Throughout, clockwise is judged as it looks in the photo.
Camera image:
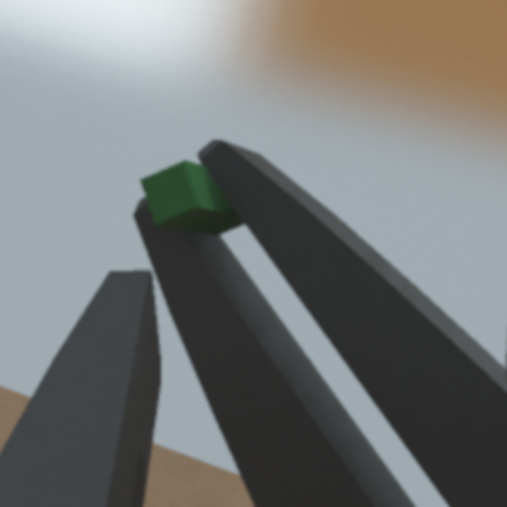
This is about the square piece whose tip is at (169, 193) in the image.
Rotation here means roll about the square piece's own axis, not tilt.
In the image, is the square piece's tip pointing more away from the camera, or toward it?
toward

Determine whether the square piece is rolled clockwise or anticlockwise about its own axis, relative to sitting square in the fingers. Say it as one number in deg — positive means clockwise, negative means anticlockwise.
17
